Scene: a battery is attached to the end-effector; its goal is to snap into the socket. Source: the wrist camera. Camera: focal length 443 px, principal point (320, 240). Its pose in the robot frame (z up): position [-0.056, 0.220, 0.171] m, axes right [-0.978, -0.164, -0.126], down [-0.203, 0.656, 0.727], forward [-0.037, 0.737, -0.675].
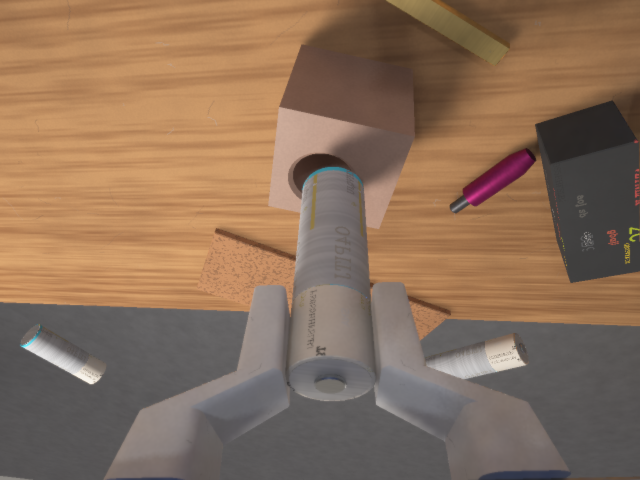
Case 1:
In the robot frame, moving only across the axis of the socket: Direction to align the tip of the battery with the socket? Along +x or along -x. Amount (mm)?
4 mm +x
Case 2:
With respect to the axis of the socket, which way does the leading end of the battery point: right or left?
left
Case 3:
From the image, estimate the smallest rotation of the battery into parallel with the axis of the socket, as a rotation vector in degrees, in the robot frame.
[-4, 5, 0]
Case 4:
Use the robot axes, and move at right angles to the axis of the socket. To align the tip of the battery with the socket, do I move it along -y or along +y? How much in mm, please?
4 mm +y
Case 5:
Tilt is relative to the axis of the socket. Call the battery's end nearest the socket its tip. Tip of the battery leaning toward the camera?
No
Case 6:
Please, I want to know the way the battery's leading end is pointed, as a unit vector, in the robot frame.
[0.09, 0.06, -0.99]
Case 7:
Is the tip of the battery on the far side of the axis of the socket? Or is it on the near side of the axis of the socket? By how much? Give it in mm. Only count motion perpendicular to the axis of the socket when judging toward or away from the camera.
4 mm to the near side
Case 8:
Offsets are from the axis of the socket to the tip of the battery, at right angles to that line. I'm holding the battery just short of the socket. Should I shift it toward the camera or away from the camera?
I should shift it away from the camera.
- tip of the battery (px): (333, 191)
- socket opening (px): (322, 181)
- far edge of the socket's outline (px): (318, 203)
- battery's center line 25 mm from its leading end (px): (332, 243)
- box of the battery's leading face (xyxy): [302, 166, 363, 214]
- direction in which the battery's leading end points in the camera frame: [0.03, -0.70, 0.71]
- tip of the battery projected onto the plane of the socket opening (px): (336, 174)
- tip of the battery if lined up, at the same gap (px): (319, 198)
